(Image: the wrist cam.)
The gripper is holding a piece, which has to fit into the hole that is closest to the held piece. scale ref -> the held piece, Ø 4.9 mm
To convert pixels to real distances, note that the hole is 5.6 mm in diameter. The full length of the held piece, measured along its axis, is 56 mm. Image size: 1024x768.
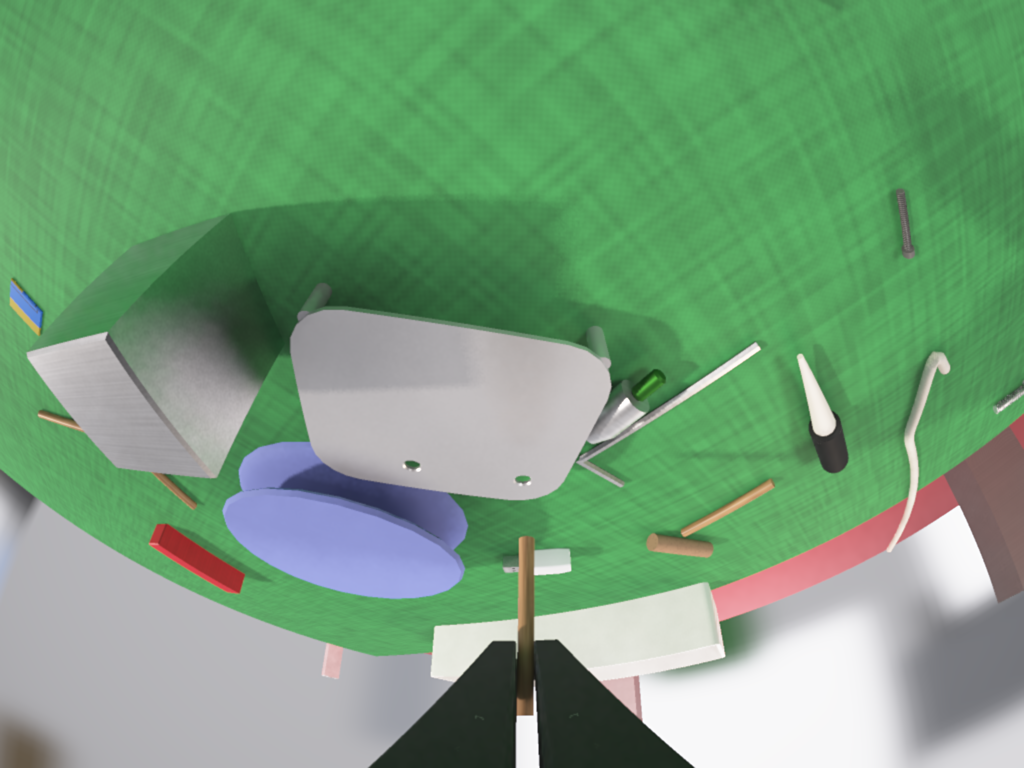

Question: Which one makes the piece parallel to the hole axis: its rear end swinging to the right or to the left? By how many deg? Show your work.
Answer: Tip at (526,539)
50 mm back along its center line: (525,696)
If it were straight, that would be at (528,696)
The difference has a component of 2.9 px to the left
At about 3.68 px/mm, that's 2.9 / 3.68 = 0.8 mm
Its rear end leans asin(0.8 / 50) = 1° that way, so its tip points to the right
=> 1° right
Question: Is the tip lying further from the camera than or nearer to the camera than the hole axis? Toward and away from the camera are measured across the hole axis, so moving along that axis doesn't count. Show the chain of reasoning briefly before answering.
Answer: Tip at (526,539), hole at (522,480)
Gap along the axis ≈ 21.7 mm
Pushed straight in, it lands at (526,482)
Its miss has a component of 1.9 px further from the camera
Scale that way ≈ 1.55 px/mm
Offset = 1.9 / 1.55 = 1.2 mm
=> Further
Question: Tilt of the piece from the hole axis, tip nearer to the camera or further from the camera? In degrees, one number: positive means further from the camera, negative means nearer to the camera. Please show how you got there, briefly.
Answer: If it were straight, the piece would be seen about 65° from end-on
It's seen about 67° from end-on
Its rear end leans 67 - 65 = 2° further from the camera, so its tip points nearer to the camera
=> -2
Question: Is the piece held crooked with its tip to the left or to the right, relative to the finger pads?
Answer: Right
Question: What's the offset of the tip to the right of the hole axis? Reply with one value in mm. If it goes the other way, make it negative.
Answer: 1.1
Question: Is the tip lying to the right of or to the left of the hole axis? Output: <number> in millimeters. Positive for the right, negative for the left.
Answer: 1.1
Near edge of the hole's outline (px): (522,476)
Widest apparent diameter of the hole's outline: 16 px
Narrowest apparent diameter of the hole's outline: 9 px
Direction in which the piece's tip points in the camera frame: [0.02, -0.72, 0.69]
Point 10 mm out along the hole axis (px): (523,505)
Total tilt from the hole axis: 2°
